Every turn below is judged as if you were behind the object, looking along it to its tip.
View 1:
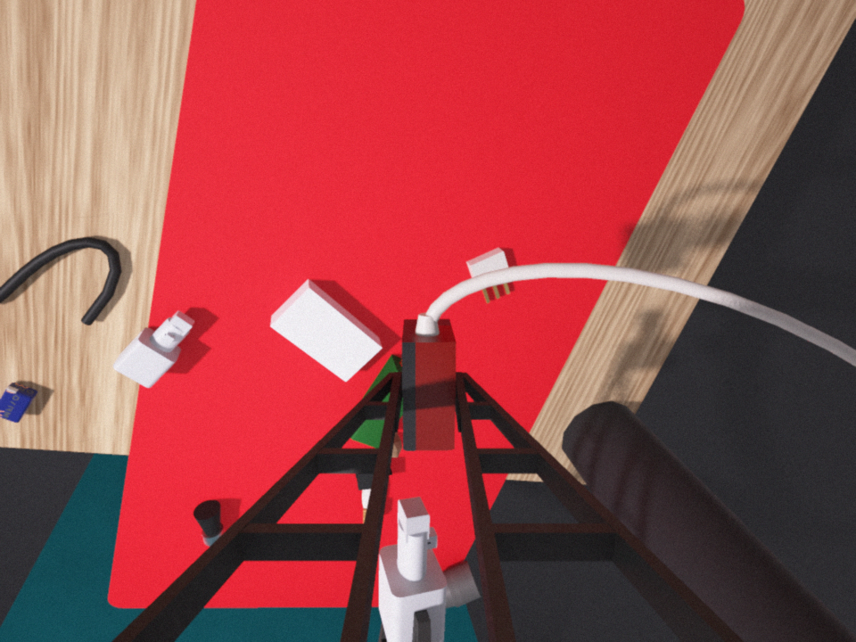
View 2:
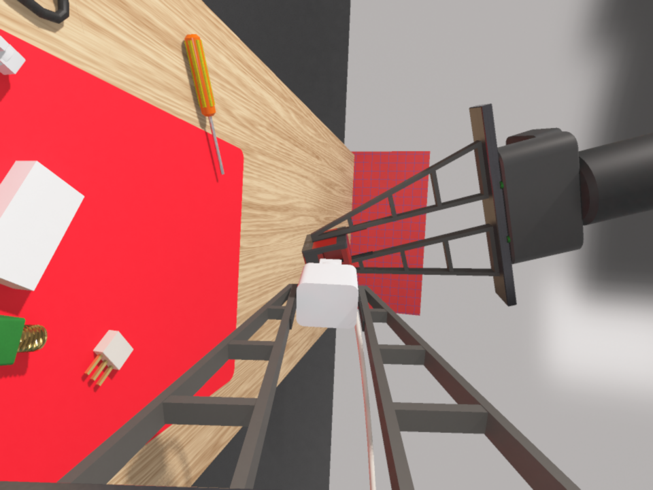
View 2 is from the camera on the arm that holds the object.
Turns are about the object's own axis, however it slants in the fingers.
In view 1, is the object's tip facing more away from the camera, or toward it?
Toward
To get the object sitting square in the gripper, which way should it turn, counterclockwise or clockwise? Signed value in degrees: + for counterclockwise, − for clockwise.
+0.8
